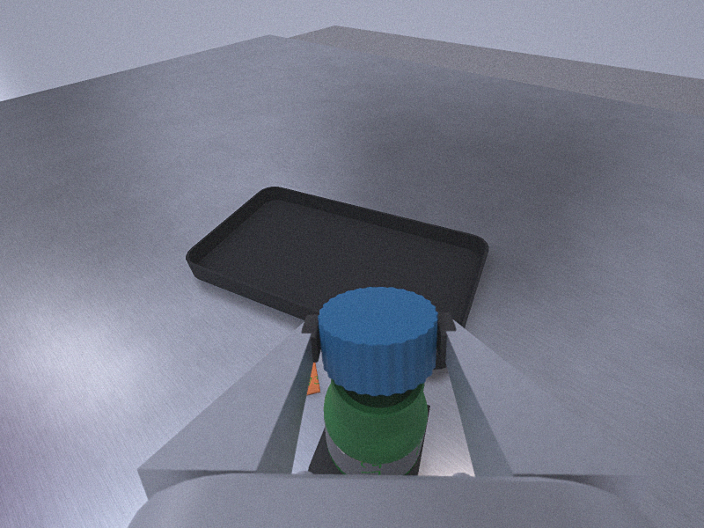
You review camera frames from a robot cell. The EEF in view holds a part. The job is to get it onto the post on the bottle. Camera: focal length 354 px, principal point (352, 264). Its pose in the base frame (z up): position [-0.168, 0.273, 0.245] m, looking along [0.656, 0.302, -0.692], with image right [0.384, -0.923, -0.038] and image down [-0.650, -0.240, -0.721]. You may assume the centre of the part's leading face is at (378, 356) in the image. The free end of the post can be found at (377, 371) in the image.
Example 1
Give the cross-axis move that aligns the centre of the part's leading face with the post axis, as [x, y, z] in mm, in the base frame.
[0.0, 0.0, 0.0]
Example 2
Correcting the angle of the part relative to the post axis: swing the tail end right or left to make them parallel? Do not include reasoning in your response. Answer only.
right
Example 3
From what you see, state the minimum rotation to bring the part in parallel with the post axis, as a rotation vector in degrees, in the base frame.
[9, -15, -1]
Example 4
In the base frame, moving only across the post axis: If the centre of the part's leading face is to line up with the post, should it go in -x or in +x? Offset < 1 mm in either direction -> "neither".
neither
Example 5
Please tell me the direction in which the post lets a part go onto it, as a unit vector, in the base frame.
[-0.10, -0.01, -1.00]
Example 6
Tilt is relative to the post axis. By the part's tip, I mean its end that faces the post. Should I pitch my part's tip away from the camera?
Yes.
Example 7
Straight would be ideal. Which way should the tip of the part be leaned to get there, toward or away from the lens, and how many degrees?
Away from the lens, 17.0°
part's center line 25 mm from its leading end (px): (377, 312)
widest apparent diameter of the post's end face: 91 px
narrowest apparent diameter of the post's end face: 78 px
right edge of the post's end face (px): (423, 375)
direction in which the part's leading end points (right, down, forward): [0.05, 0.93, 0.36]
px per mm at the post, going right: 1.9
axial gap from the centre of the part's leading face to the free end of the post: 12.7 mm
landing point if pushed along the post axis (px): (377, 371)
